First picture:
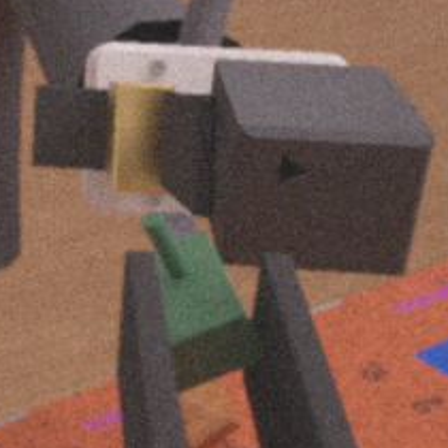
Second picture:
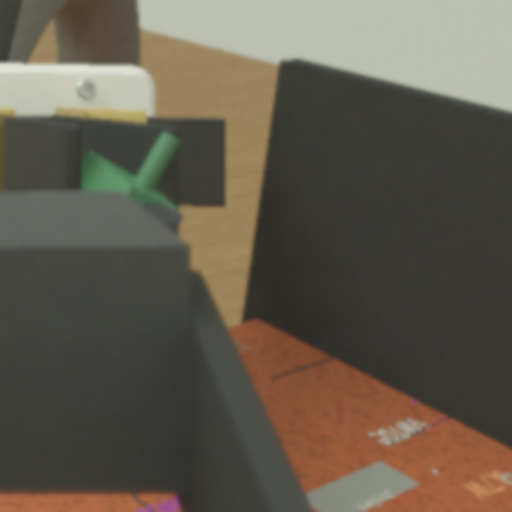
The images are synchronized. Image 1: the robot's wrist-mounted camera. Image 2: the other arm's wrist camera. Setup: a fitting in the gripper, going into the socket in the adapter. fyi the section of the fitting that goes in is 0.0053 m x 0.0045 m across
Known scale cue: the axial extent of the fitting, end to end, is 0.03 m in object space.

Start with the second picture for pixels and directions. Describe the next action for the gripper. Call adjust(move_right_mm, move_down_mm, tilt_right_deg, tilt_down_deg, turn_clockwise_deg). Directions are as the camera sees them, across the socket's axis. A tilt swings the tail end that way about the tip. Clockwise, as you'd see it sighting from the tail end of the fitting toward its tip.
adjust(-20.4, -1.6, 2, 0, 30)
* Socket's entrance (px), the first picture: (289,170)
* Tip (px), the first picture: (172,217)
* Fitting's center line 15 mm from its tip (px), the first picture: (188,279)
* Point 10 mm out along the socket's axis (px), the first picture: (304,204)
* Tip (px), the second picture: (170,228)
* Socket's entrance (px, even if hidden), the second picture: (51,241)
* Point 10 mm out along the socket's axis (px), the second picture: (36,222)
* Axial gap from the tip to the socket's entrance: 0.0130 m
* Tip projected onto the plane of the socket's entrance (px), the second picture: (202,254)
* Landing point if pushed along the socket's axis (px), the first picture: (164,173)
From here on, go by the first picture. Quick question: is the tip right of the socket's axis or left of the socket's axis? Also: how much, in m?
0.0196 m left
